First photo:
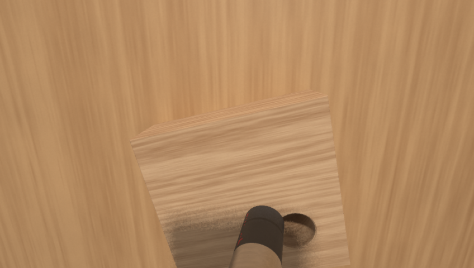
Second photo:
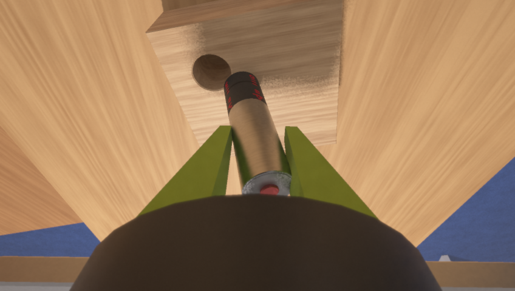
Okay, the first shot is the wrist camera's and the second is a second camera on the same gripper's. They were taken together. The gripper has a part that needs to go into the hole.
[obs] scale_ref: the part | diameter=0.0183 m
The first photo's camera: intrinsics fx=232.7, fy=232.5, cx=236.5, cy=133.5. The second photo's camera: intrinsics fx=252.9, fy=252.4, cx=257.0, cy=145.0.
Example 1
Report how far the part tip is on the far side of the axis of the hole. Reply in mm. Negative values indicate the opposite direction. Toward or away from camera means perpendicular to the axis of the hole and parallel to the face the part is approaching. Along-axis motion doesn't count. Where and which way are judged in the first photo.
-9
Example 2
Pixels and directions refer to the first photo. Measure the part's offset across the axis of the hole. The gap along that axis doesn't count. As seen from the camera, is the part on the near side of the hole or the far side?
near
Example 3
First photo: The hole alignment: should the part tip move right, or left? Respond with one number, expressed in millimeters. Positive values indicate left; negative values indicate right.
-13
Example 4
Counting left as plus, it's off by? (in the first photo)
13 mm
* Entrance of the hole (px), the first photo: (295, 231)
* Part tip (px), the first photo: (264, 222)
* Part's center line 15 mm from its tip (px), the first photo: (259, 245)
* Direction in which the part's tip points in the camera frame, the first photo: [0.23, -0.27, 0.93]
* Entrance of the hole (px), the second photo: (211, 73)
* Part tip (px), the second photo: (241, 87)
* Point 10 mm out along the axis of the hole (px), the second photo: (209, 83)
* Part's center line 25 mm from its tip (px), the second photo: (249, 116)
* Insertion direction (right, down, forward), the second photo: [0.01, -0.69, 0.72]
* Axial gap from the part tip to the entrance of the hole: 2 mm
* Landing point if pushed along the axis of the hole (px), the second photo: (241, 85)
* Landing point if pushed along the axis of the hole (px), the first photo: (264, 219)
